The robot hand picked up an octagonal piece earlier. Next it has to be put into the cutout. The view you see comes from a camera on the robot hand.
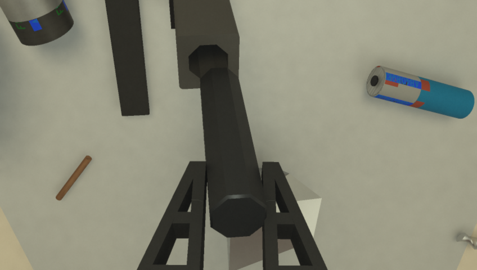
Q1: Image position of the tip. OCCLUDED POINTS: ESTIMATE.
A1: (219, 84)
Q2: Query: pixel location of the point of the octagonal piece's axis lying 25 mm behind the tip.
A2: (224, 120)
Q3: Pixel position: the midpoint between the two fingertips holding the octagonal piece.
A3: (234, 168)
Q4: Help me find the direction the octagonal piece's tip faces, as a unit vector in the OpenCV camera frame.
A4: [-0.11, -0.54, 0.83]
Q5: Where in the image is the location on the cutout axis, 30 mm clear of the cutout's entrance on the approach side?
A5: (216, 111)
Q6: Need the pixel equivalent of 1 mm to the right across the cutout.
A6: 2.7
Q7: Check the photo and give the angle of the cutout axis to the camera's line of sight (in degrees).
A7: 32
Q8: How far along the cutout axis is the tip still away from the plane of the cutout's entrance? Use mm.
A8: 6.9 mm
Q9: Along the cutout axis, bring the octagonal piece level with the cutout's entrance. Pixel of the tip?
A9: (217, 74)
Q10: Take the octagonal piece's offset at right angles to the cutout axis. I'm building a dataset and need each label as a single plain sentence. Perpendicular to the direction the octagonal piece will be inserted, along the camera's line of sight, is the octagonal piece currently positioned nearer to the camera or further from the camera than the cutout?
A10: It is positioned further from the camera.
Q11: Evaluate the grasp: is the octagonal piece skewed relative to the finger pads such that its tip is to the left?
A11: yes
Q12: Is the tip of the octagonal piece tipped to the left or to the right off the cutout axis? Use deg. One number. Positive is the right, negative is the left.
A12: 1
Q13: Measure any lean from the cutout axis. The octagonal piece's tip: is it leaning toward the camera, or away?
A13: away
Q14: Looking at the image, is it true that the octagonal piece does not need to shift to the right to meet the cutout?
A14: Yes
